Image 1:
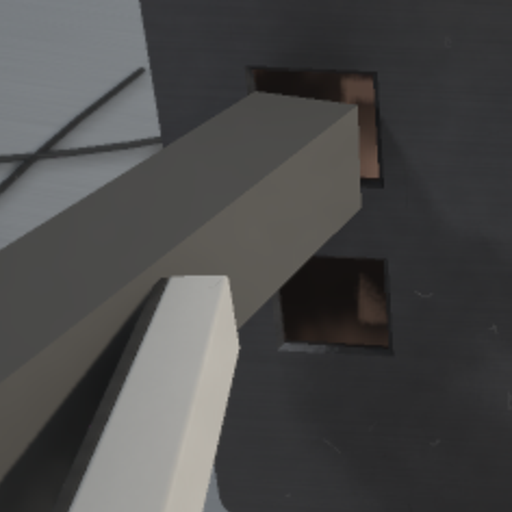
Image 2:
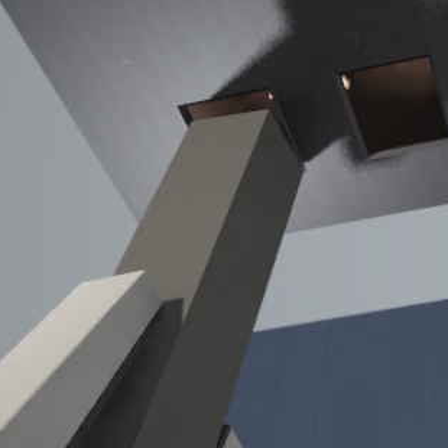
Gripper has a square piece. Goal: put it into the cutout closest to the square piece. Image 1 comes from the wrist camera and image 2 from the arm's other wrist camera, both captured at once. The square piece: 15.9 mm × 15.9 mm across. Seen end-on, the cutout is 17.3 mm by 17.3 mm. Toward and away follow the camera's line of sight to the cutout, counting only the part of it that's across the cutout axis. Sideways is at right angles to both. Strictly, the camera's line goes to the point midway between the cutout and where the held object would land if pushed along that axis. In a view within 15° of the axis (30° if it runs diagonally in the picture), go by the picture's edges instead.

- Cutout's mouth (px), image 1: x=315, y=128
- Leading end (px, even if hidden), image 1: x=311, y=147
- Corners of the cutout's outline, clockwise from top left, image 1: x=250, y=71, x=371, y=77, x=377, y=183, x=263, y=177
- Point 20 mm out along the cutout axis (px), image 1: x=274, y=198
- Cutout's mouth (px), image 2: x=243, y=139
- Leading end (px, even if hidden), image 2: x=250, y=144
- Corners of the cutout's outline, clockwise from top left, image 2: x=183, y=109, x=267, y=91, x=301, y=169, x=221, y=184
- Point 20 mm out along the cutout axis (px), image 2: x=212, y=193
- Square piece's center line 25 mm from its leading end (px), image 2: x=212, y=238
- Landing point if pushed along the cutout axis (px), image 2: x=253, y=139
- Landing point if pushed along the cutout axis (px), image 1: x=315, y=140
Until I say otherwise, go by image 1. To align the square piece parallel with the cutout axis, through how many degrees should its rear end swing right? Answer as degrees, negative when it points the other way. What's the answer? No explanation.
12
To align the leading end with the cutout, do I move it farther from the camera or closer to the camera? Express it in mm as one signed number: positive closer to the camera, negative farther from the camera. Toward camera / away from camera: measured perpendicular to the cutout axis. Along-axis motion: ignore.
1.8
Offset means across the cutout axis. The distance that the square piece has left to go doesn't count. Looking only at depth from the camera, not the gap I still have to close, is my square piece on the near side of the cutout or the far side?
It's on the far side.
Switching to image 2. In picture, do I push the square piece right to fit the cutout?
No
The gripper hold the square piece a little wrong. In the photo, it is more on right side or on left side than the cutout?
Right side
